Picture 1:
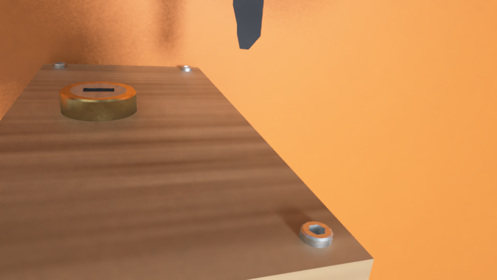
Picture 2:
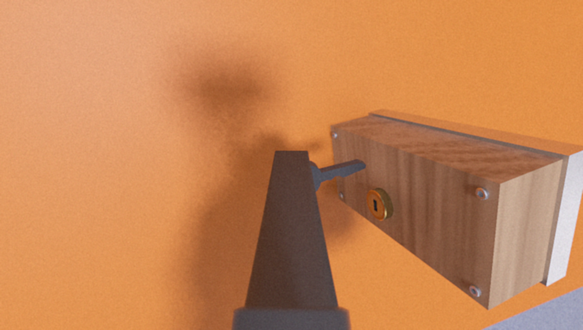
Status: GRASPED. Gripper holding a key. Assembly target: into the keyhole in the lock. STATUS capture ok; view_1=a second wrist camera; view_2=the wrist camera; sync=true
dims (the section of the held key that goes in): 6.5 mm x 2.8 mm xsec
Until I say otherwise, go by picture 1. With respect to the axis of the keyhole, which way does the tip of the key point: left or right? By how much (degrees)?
0°
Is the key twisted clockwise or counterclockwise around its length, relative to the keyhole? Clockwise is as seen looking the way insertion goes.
clockwise
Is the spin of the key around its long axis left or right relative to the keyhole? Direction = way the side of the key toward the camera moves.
left
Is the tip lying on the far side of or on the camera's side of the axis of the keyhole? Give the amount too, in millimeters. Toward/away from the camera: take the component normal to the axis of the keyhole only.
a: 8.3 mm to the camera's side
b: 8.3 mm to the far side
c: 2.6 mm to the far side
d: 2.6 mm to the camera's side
a
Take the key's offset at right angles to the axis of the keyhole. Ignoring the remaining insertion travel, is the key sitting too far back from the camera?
No.
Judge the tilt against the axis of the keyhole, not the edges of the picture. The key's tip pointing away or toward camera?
toward
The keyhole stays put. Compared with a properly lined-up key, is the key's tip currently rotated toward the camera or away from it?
The tip is rotated 4° toward the camera.
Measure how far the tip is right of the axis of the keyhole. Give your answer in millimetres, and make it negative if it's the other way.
+32.5
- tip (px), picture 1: [244, 48]
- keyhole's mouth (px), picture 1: [98, 90]
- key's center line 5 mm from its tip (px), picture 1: [246, 25]
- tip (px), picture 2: [364, 164]
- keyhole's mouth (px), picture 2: [375, 205]
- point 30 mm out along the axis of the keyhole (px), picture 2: [325, 223]
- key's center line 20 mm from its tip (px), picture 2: [323, 175]
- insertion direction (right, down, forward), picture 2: [0.92, -0.27, 0.30]
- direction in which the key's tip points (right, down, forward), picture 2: [0.94, -0.23, 0.24]
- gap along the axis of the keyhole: 13.0 mm
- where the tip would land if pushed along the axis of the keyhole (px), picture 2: [388, 157]
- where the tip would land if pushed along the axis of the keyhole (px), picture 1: [239, 105]
